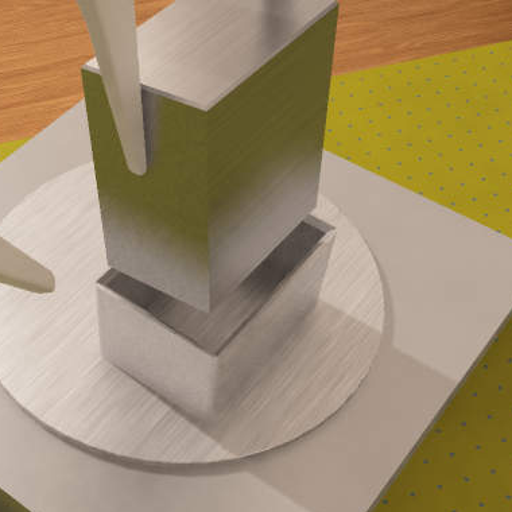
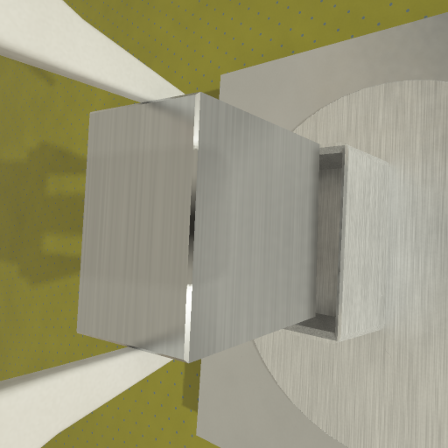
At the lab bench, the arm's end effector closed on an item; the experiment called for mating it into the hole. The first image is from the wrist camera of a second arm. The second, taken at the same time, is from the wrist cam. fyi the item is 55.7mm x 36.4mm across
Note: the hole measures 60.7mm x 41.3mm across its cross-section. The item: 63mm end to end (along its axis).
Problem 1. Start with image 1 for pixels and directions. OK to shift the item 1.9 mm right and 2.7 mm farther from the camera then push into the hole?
No. Swing the item's rear end 5° right and 5° closer to the camera, pivoting on its leading end. Then make that move, and push it straight in.
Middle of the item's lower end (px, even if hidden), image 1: (213, 237)
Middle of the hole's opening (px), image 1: (218, 254)
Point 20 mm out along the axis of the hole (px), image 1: (223, 206)
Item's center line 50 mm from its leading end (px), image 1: (212, 81)
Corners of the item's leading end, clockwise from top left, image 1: (111, 266), (218, 172), (312, 208), (208, 313)
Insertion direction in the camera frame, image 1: [0.02, 0.55, 0.84]
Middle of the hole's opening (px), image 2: (285, 237)
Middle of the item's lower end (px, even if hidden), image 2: (270, 227)
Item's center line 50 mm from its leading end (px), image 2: (170, 223)
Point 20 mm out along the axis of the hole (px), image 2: (250, 235)
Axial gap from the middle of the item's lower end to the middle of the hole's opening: 9.7 mm
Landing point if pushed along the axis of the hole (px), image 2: (286, 229)
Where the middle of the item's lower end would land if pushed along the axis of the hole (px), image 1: (211, 260)

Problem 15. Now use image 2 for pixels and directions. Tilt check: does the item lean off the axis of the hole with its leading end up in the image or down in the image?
Up

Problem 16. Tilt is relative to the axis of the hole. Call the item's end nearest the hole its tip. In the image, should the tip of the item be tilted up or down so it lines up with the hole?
down
